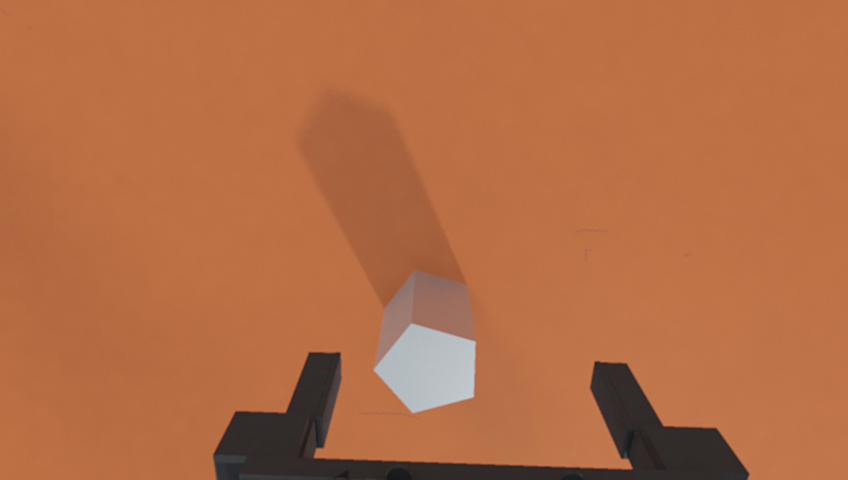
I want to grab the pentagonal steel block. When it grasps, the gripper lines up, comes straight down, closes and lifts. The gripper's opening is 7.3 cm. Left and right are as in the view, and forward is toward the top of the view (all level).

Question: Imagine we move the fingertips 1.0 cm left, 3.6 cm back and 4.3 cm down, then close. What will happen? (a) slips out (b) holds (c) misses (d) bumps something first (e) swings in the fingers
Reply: a

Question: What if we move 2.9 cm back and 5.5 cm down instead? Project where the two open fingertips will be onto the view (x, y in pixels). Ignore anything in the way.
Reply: (366, 347) and (545, 354)

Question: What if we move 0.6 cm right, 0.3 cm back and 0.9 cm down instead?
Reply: (365, 357) and (601, 366)

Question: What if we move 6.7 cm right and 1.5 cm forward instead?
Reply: (577, 322) and (837, 332)

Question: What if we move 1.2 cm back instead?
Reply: (343, 399) and (586, 408)
